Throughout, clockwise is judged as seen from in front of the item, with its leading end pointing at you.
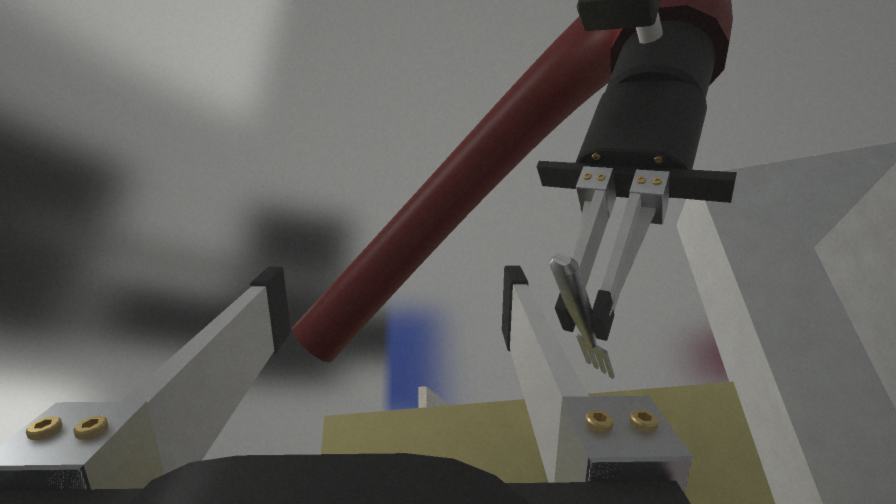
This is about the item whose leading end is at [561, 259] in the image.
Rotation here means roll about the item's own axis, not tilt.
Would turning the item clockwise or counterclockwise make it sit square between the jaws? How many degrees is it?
18° counterclockwise
